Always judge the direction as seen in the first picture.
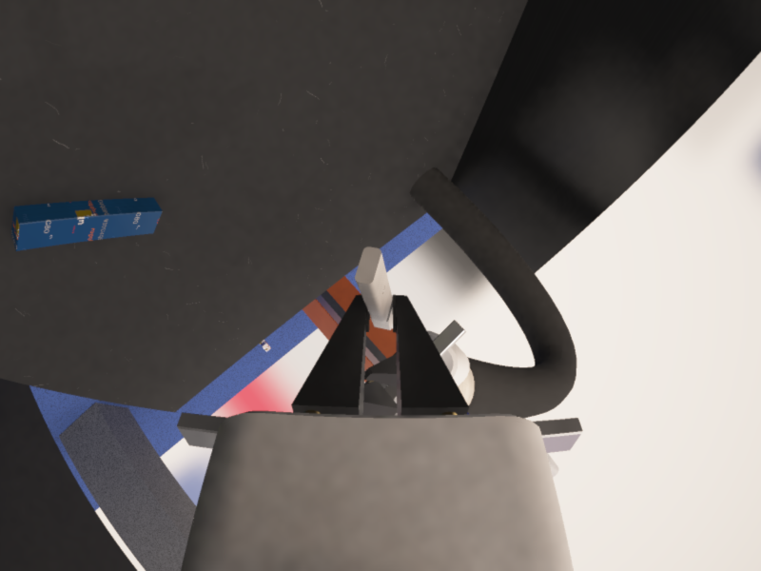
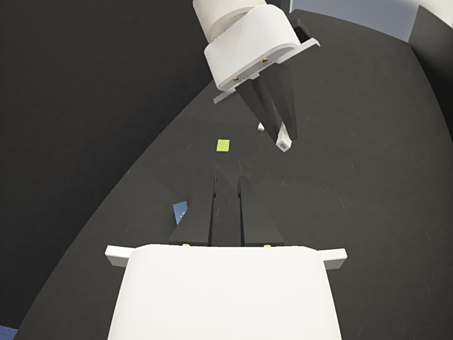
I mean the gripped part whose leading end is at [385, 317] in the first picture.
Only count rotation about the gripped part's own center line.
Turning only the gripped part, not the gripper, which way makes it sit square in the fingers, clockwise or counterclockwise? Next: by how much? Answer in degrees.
Counterclockwise, 14°
